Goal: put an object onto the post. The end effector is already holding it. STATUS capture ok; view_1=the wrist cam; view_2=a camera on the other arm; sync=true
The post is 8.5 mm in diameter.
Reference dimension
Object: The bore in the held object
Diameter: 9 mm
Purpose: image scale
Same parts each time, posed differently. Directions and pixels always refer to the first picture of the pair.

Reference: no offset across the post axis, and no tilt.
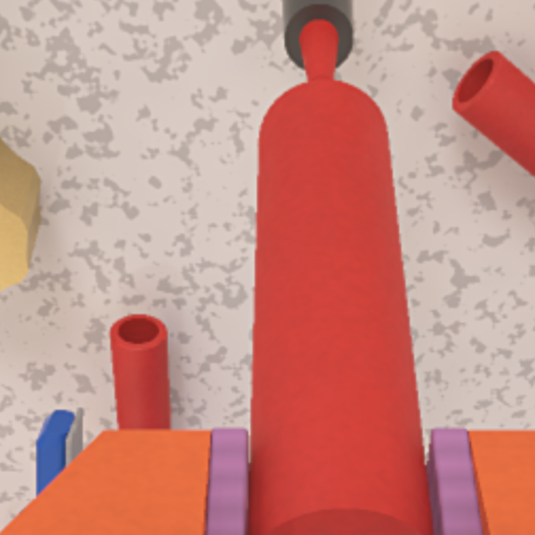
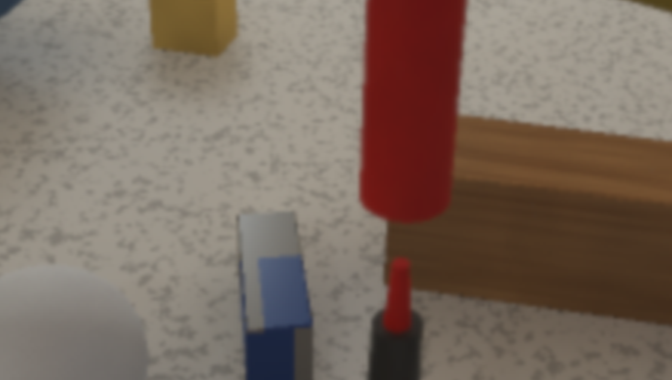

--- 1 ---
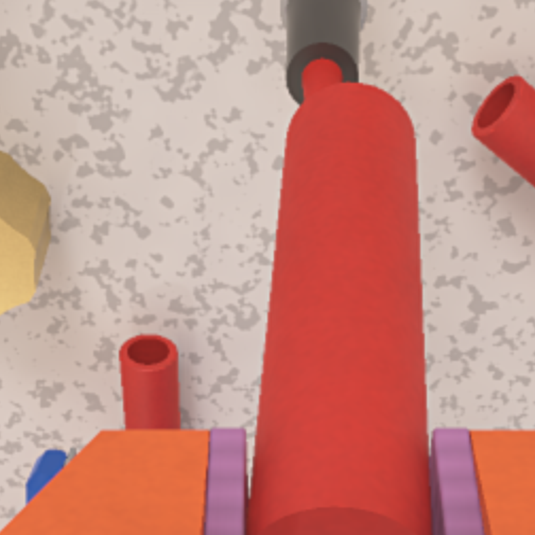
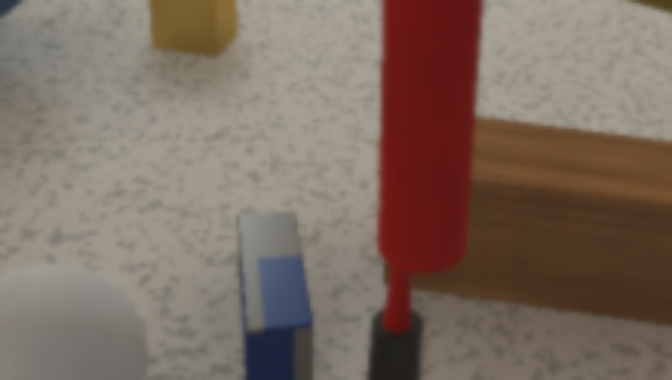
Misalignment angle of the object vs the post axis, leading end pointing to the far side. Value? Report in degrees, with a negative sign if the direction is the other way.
1

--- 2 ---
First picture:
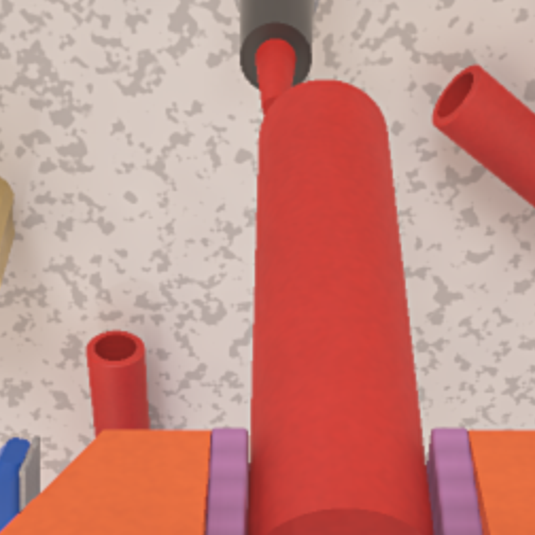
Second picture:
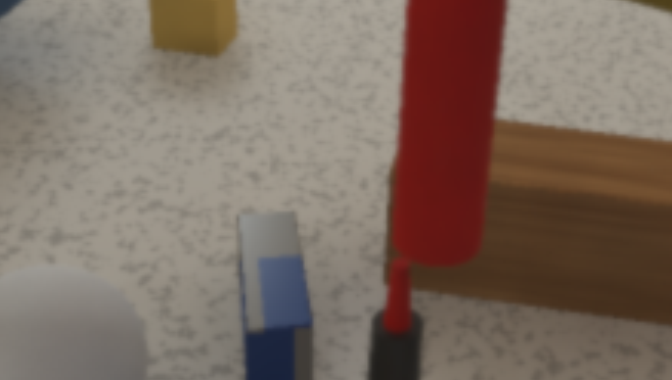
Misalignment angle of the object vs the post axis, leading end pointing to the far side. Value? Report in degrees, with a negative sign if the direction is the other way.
0
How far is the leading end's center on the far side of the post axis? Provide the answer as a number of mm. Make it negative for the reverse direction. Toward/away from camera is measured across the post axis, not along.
1.0

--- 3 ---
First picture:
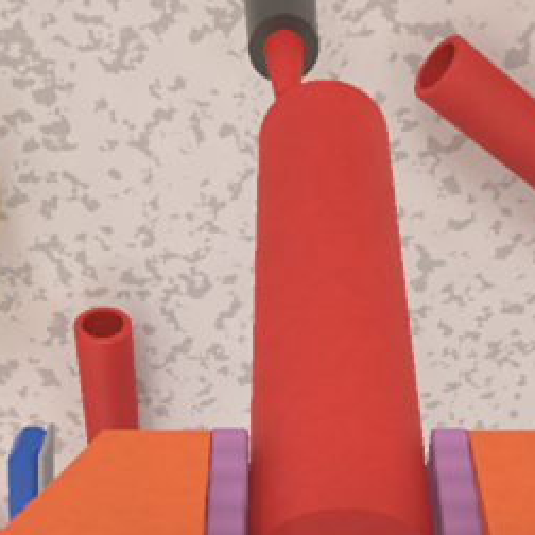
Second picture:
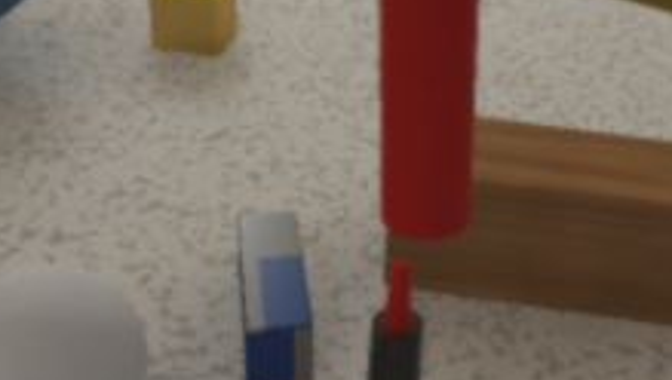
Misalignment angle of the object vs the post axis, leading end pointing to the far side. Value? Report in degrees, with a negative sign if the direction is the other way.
2

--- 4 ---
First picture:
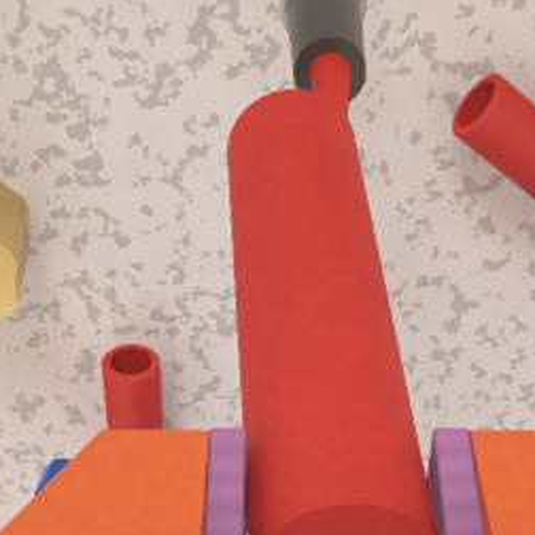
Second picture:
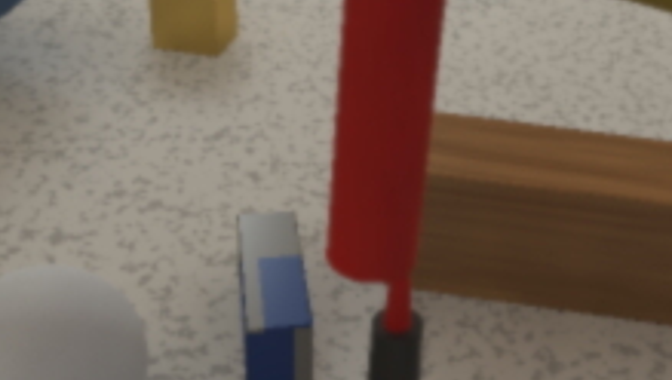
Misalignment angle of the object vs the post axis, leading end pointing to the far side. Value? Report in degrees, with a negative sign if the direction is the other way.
1
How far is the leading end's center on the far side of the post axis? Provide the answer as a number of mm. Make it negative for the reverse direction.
1.1

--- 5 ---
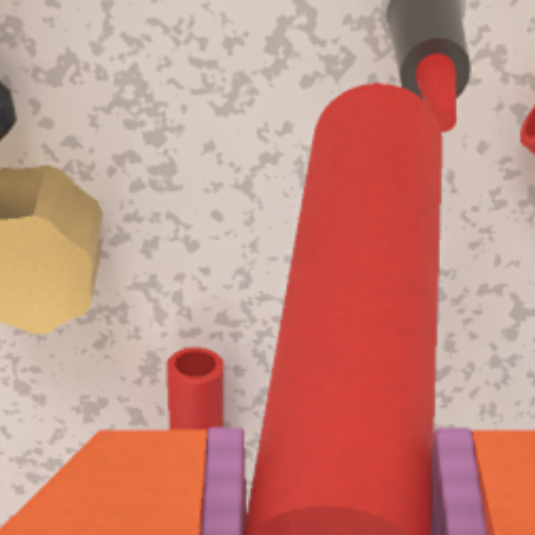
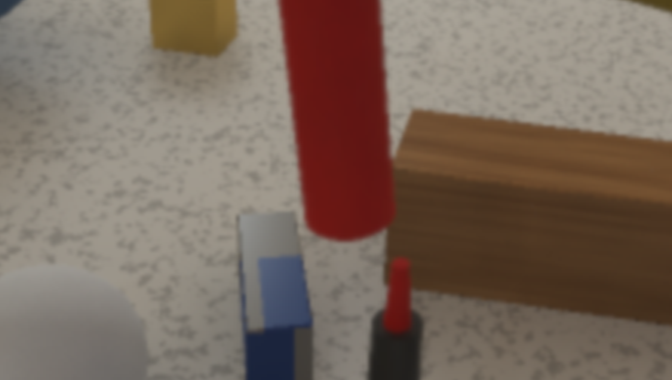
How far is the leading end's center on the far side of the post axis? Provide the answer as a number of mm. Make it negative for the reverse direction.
-2.7
